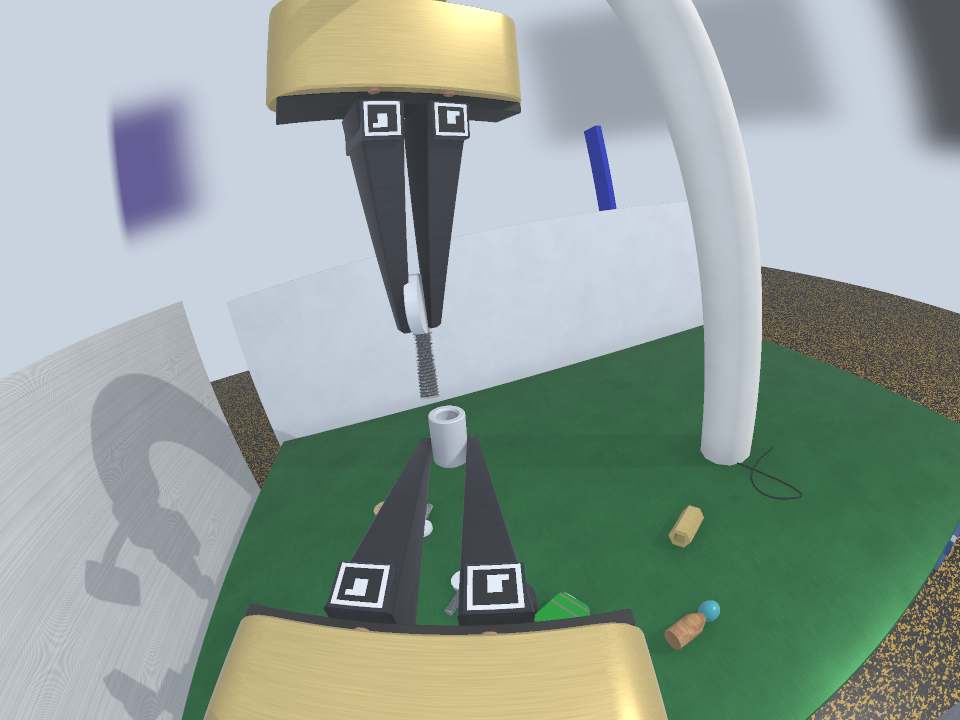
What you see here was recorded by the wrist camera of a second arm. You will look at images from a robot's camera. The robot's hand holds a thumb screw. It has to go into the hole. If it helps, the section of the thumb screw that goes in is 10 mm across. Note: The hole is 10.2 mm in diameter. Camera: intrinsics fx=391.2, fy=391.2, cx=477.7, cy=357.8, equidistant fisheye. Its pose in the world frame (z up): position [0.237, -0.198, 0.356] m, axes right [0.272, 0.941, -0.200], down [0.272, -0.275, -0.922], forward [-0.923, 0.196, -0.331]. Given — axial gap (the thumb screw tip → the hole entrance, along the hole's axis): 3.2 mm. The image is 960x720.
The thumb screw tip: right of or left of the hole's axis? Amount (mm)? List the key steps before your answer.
Tip at [429, 397], hole at [446, 413]
Gap along the axis ≈ 3.2 mm
Pushed straight in, it lands at [430, 402]
Its miss has a component of 14.6 px left
Scale that way ≈ 2.08 px/mm
Offset = 14.6 / 2.08 = 7.0 mm
So: 7.0 mm left

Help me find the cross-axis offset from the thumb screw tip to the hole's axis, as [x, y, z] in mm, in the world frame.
[14.1, 5.0, -1.5]

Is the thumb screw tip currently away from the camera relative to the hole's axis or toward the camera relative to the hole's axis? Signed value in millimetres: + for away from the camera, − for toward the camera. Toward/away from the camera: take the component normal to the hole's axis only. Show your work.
Tip at [429, 397], hole at [446, 413]
Gap along the axis ≈ 3.2 mm
Pushed straight in, it lands at [430, 402]
Its miss has a component of 12.7 px away from the camera
Scale that way ≈ 0.95 px/mm
Offset = 12.7 / 0.95 = 13.4 mm
So: 13.4

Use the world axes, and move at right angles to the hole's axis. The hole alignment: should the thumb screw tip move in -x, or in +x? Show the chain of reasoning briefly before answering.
Move right ≈ 7.0 mm, along [0.14, 0.98, -0.14]
Move away from the camera ≈ -13.3 mm, along [-0.99, 0.14, 0.03]
x: 7.0 × 0.14 + -13.3 × -0.99 = 14.1 mm
So: +x

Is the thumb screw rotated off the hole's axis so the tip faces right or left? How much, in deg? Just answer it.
1° right

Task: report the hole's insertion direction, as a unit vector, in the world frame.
[-0.05, -0.14, -0.99]

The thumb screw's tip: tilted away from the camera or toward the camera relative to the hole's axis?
toward

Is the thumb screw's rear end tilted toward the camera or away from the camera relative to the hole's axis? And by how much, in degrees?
18° away
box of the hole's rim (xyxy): [435, 408, 457, 419]
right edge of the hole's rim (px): [457, 412]
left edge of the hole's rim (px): [435, 415]
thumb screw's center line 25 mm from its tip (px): [423, 346]
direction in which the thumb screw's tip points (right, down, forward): [0.11, 0.99, 0.05]
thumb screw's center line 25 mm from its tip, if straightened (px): [424, 349]
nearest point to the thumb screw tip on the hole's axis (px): [445, 407]
